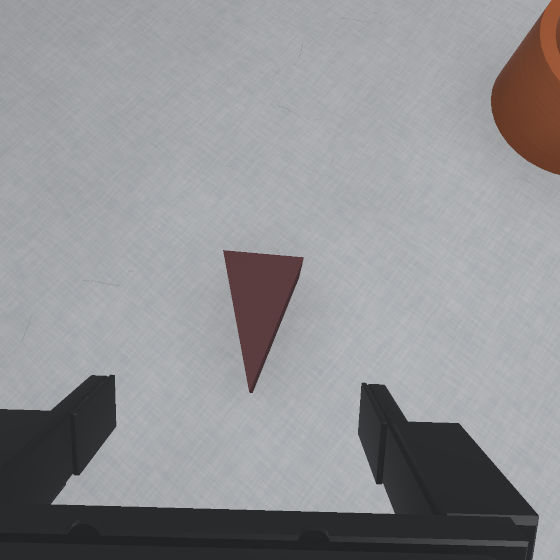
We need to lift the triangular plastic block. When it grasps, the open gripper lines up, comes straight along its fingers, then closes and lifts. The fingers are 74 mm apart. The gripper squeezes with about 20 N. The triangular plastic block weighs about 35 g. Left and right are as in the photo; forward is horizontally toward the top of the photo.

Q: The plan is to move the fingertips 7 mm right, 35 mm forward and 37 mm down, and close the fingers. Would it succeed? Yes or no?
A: No
